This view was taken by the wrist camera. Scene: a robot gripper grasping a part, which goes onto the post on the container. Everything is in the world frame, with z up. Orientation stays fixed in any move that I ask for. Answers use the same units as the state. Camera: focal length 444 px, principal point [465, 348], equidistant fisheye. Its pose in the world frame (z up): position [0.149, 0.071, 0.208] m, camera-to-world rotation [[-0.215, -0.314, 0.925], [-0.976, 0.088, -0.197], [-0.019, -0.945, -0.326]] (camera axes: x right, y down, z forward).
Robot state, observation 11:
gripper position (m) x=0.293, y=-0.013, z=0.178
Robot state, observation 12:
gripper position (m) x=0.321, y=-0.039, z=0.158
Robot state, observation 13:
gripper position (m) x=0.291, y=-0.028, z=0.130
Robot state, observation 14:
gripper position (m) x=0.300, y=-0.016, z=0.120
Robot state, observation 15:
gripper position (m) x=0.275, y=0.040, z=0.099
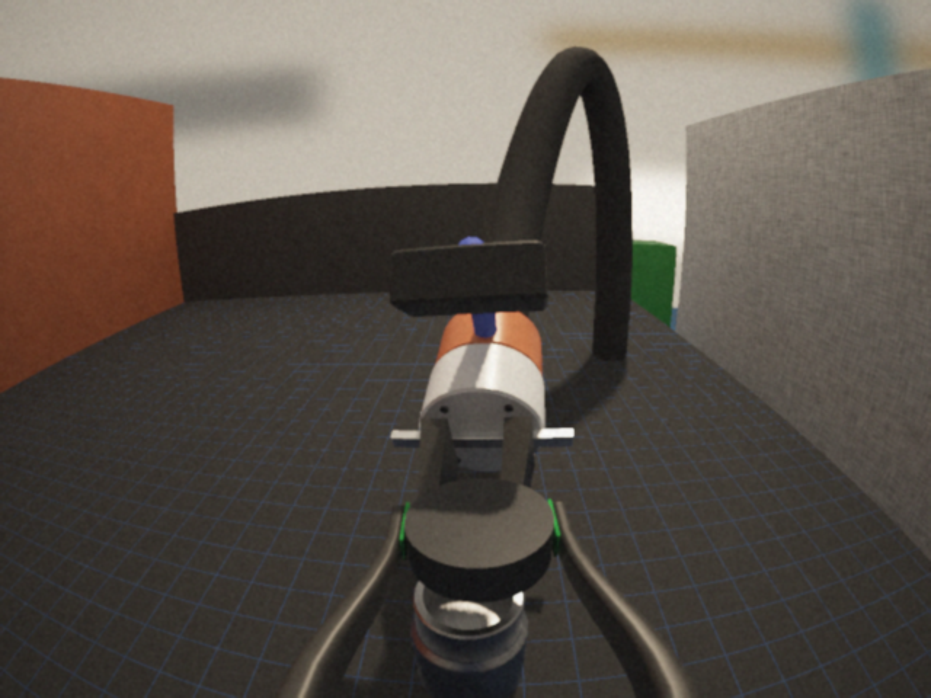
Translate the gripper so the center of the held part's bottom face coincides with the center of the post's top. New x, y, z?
x=0.279, y=0.044, z=0.071
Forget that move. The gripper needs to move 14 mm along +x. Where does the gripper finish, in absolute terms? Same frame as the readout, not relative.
x=0.289, y=0.040, z=0.099
